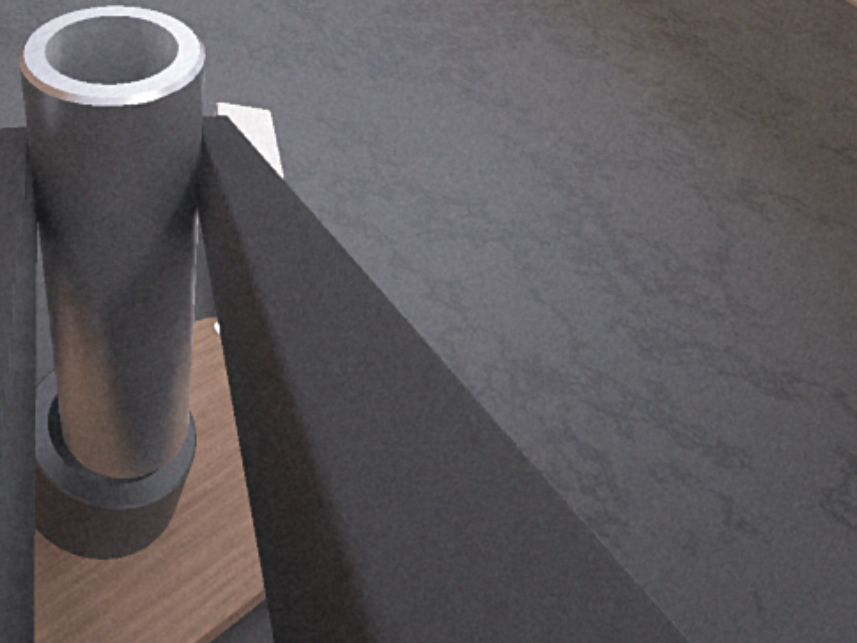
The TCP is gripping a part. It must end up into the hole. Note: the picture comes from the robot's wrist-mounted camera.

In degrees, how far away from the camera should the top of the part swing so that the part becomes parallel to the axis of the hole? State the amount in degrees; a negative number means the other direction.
4
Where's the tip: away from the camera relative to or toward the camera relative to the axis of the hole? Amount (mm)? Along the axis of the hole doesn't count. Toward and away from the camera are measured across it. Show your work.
Tip at [124, 417], hole at [111, 424]
Gap along the axis ≈ 10.7 mm
Pushed straight in, it lands at [114, 455]
Its miss has a component of 29.3 px toward the camera
Scale that way ≈ 4.97 px/mm
Offset = 29.3 / 4.97 = 5.9 mm
=> toward, 5.9 mm
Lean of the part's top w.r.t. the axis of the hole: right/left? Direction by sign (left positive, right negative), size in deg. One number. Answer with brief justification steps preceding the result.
Tip at [124, 417]
50 mm back along its center line: [116, 188]
If it were straight, that would be at [187, 184]
The difference has a component of 67.0 px left
At about 7.7 px/mm, that's 67.0 / 7.7 = 8.7 mm
Its top leans asin(8.7 / 50) = 10° that way, so its tip points right
=> 10
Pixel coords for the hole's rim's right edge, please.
[173, 442]
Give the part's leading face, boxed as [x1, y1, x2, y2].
[61, 364, 189, 478]
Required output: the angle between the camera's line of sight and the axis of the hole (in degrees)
36°
